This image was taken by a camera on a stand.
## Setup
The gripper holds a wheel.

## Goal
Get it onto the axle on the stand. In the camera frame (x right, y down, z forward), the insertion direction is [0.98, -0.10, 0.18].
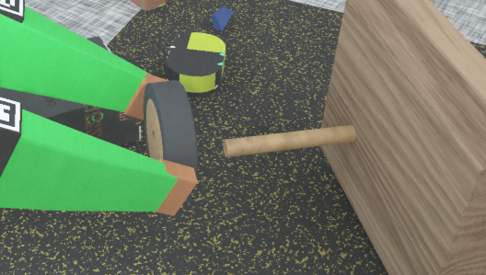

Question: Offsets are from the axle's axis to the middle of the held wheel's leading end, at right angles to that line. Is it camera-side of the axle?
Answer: Yes.

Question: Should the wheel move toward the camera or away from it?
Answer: away

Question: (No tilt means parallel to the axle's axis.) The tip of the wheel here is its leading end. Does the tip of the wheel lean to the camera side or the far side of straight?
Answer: It leans to the far side, by 2°.

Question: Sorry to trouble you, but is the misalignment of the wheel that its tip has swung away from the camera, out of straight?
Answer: Yes
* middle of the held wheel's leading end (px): (183, 136)
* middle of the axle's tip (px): (225, 148)
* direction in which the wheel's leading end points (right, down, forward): [0.97, -0.10, 0.22]
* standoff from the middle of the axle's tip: 19 mm
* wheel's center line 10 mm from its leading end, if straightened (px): (160, 138)
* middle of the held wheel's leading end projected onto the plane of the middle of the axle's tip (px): (226, 131)
